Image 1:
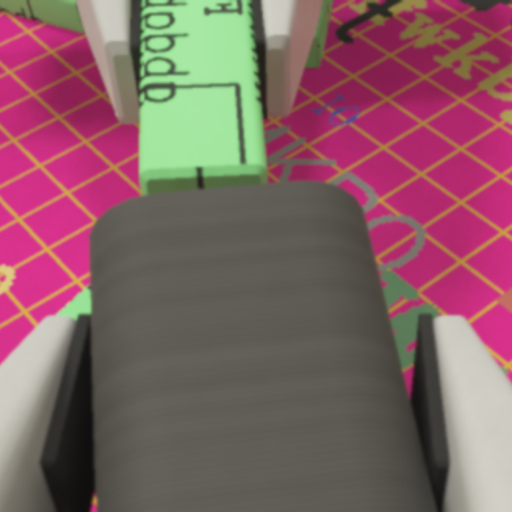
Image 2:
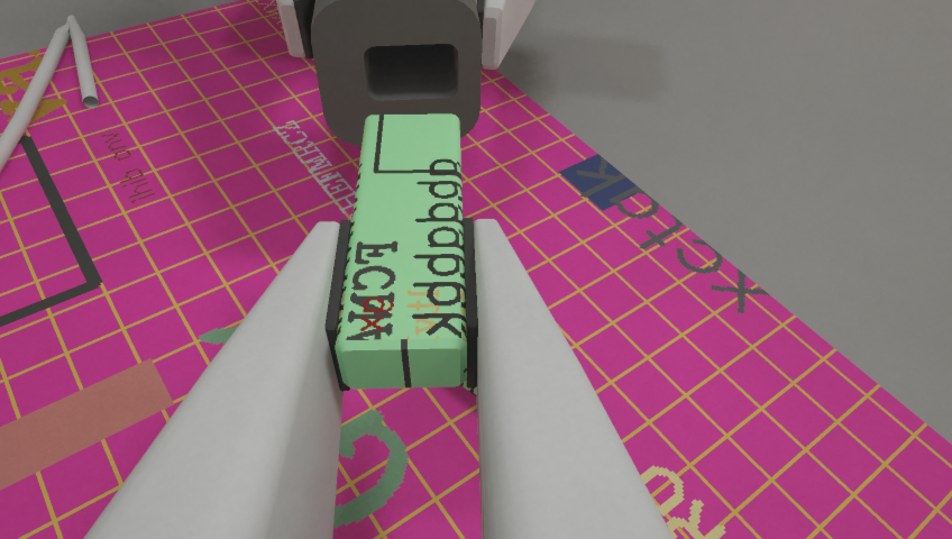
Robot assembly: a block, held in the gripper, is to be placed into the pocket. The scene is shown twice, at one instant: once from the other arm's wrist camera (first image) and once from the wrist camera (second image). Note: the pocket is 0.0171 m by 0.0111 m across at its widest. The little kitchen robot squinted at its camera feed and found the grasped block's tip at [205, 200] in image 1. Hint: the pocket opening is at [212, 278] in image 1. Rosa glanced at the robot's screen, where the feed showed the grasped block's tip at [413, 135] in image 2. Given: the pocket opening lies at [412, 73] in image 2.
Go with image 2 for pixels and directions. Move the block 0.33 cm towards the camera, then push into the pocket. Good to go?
Not yet. Tilt the block's tail end 3° right, pivoting on its leading end. Then make that move, and push it straight in.

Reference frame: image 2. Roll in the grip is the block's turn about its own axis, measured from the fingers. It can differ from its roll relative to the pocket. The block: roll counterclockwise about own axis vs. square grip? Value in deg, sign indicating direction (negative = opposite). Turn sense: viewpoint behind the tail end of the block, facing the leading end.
0
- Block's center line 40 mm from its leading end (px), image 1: [197, 8]
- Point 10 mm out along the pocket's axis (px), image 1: [204, 214]
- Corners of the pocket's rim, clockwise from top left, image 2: [362, 46], [458, 43], [458, 97], [368, 101]
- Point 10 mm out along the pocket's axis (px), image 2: [413, 102]
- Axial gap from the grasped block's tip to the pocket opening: 1.54 cm
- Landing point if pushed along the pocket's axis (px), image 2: [411, 88]
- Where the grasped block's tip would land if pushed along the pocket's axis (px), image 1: [217, 295]
